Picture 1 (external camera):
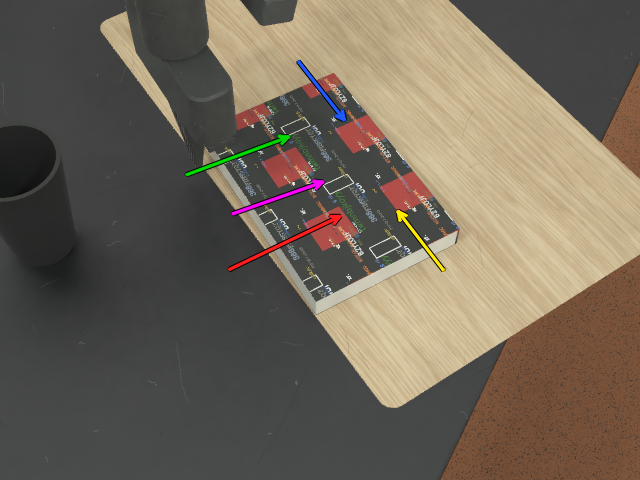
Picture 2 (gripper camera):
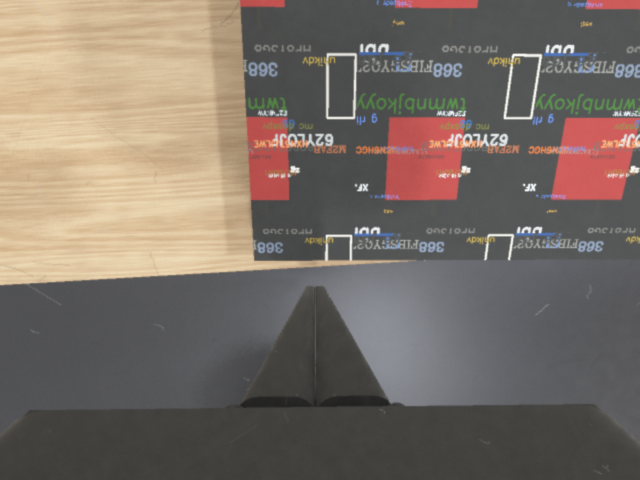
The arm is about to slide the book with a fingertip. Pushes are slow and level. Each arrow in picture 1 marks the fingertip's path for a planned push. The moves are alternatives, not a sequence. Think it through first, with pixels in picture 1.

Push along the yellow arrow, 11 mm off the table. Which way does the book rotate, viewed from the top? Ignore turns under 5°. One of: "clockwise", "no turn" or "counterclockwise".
Center of mass: (325, 185)
Path: (443, 270) to (398, 211)
Looking along the push, its line passes 39 mm right of the center of mass.
Pushing on the right turns it counterclockwise.
Answer: counterclockwise

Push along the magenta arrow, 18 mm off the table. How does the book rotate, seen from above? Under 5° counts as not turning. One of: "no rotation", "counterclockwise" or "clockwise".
Center of mass: (325, 185)
Path: (232, 213) to (322, 182)
The line of the push goes through the center of mass.
That leaves almost no lever to turn it.
Answer: no rotation
